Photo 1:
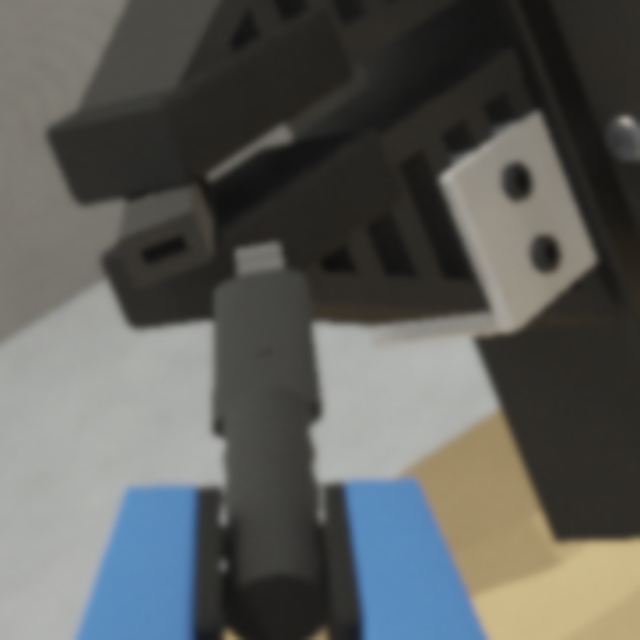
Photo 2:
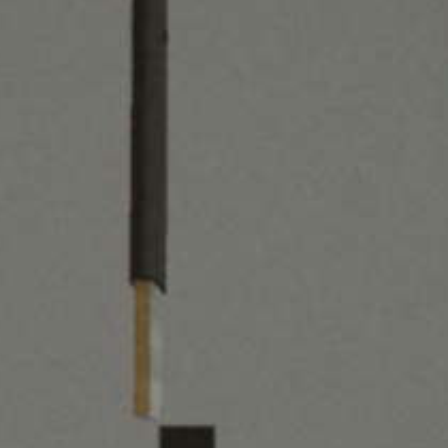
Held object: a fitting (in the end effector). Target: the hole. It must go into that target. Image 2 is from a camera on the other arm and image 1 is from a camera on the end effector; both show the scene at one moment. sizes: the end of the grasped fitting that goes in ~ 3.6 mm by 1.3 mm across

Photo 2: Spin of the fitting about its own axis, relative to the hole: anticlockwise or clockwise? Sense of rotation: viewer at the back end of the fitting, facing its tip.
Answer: Clockwise
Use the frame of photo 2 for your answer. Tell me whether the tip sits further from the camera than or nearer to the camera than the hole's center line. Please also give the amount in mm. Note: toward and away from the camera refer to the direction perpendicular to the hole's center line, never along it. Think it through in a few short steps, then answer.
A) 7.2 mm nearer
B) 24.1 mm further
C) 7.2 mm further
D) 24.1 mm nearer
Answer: Photo 2: tip at (147, 418), hole at (187, 430)
Photo 1: tip at (259, 253), hole at (164, 250)
Let g be the gap along the axis, d the offset away from photo 2's camera, and s the offset to the right in photo 2
s ≈ -3.2 mm
In photo 2 it looks 0.9 mm out along the axis: 0.99 g - 0.11 d = 0.9
In photo 1 it looks 7.8 mm across the axis (right is positive): -0.87 d - 0.49 s = 7.8
Solving: g = 0.1 mm, d = -7.2 mm
Final answer: A
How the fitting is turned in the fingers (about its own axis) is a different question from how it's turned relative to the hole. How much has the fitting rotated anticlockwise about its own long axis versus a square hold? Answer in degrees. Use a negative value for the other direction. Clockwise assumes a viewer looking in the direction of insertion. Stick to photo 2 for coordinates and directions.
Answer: +8
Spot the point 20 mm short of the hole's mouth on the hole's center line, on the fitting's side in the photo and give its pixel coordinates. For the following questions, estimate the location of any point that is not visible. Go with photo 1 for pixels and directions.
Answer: (156, 317)
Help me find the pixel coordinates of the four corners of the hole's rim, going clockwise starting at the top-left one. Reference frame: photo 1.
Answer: (139, 250), (182, 233), (189, 250), (146, 266)
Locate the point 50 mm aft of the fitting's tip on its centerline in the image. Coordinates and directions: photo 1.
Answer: (269, 457)
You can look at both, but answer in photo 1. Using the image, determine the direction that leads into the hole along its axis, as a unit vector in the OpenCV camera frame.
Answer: [0.02, -0.19, 0.98]
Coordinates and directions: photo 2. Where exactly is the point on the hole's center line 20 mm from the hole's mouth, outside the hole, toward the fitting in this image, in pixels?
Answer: (187, 201)
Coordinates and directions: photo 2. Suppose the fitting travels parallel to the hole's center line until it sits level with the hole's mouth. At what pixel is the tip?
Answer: (147, 419)
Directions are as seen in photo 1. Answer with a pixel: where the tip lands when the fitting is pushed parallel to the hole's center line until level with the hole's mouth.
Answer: (259, 252)
